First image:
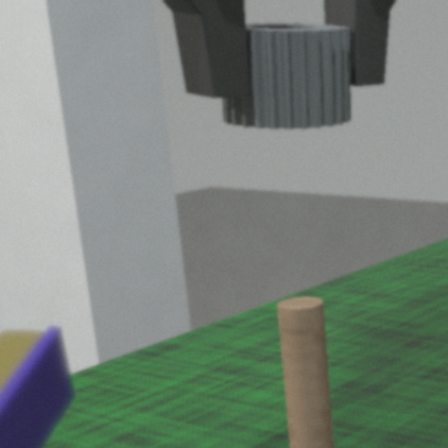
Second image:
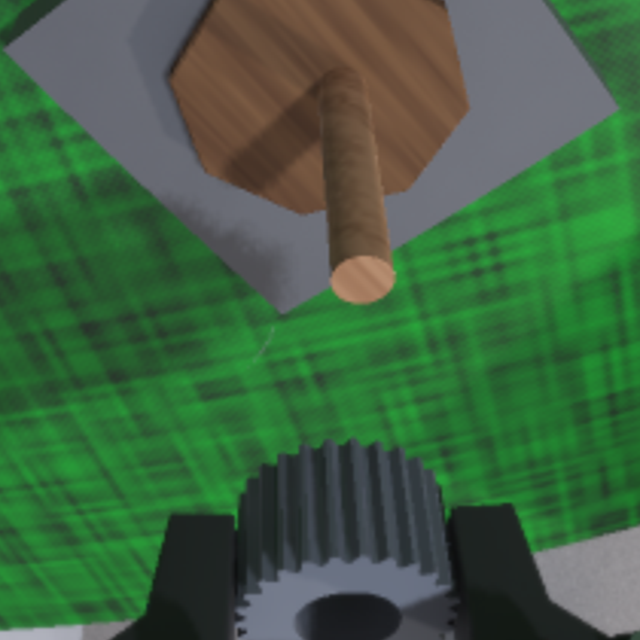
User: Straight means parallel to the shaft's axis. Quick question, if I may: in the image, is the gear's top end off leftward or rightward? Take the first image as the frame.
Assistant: It is off 2.4° rightward.

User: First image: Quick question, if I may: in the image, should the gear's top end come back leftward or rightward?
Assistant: It should come back 2.4° leftward.

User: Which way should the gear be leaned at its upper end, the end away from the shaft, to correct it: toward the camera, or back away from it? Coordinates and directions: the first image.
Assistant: Back away from it

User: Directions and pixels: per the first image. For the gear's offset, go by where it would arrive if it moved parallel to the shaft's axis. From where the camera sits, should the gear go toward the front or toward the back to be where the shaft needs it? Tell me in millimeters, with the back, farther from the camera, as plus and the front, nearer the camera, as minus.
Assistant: -9 mm
